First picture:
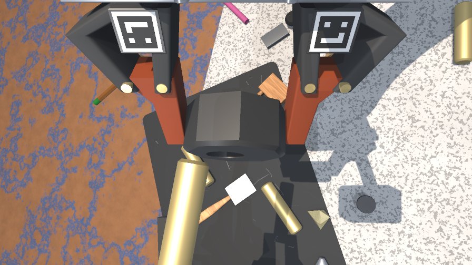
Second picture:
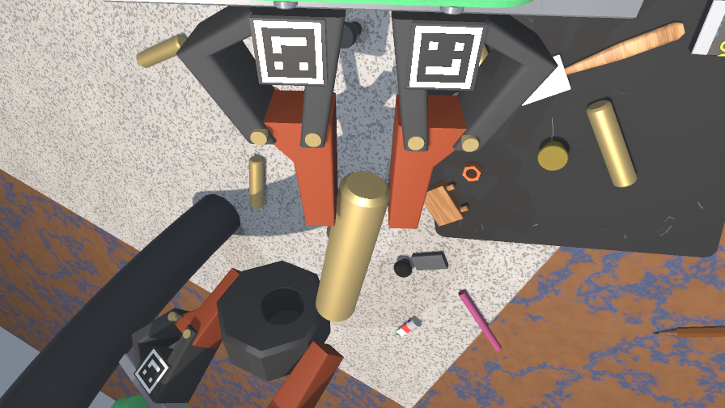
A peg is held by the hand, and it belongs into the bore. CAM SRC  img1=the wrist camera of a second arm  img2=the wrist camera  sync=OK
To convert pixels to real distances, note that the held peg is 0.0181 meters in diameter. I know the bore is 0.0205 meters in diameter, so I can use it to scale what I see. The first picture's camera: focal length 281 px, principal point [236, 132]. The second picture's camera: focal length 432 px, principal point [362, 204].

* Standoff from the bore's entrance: 1.3 mm
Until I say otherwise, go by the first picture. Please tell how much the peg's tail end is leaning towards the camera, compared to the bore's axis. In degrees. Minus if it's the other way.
-7.2
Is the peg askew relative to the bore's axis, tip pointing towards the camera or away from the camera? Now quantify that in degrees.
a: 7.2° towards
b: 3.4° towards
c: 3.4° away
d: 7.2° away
a
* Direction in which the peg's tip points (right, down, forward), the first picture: [0.16, -0.98, 0.13]
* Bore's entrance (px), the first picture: [225, 155]
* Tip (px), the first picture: [194, 160]
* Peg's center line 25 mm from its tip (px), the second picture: [343, 273]
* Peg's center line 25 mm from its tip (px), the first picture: [186, 204]
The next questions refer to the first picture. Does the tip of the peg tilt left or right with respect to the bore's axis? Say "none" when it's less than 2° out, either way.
Right
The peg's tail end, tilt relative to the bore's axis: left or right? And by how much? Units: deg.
6.2° left
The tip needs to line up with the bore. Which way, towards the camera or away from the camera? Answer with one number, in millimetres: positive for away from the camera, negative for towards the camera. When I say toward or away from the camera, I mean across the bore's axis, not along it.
-17.5
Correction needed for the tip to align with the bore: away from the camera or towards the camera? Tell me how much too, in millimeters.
17.5 mm towards
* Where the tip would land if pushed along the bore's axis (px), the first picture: [194, 158]
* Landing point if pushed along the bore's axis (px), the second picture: [334, 308]
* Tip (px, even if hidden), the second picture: [334, 306]
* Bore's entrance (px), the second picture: [282, 305]
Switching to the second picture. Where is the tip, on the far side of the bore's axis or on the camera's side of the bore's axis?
Camera's side
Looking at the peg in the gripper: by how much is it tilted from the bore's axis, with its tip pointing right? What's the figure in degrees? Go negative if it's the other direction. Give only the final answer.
-9.3
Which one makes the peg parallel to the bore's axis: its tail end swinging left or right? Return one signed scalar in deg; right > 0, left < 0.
-9.3
